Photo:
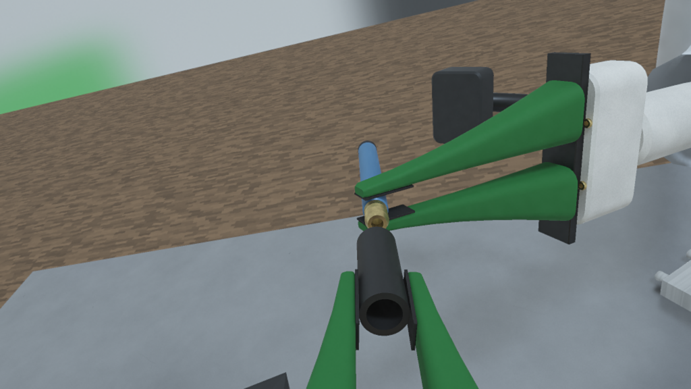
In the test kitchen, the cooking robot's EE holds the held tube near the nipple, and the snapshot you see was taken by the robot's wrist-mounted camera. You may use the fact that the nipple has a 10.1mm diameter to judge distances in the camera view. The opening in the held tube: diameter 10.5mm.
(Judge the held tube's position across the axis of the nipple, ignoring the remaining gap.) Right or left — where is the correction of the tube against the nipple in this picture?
Right
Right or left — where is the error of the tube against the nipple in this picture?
Left
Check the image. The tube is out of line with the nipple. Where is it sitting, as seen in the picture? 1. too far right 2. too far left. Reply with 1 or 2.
2
